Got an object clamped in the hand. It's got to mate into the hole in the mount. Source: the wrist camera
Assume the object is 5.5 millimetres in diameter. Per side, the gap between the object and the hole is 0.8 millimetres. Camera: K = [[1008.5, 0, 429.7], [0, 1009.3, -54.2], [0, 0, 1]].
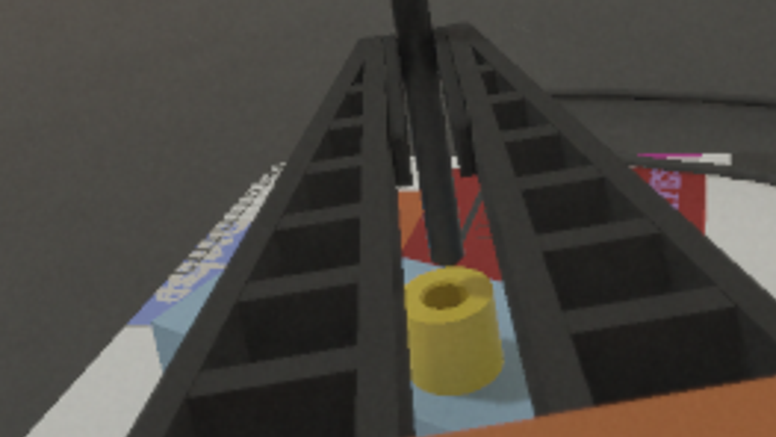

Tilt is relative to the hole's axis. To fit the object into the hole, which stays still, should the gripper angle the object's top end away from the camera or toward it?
Angle the top end 3 degrees away from the camera.
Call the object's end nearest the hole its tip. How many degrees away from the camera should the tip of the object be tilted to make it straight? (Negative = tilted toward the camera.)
-3°
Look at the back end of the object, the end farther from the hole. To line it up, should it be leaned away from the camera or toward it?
Away
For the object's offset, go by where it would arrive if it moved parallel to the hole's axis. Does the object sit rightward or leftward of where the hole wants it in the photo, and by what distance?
Rightward, 1 mm
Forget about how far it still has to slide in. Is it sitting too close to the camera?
No
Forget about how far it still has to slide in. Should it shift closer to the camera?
Yes
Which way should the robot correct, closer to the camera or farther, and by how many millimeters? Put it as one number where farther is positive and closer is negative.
-3 mm
